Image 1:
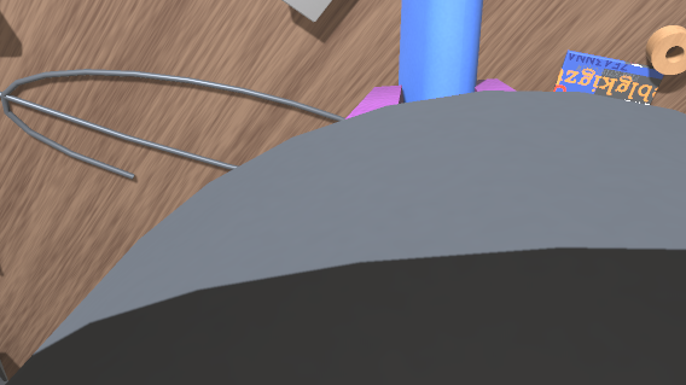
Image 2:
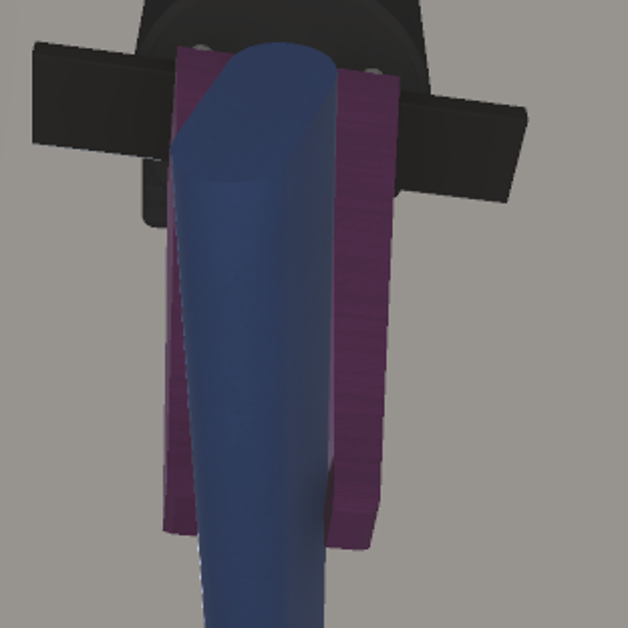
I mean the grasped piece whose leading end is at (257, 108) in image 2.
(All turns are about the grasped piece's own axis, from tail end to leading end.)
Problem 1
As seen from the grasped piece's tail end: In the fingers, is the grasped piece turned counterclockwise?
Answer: Yes
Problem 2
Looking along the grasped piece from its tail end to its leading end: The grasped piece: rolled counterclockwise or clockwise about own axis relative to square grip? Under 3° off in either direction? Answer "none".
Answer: Counterclockwise
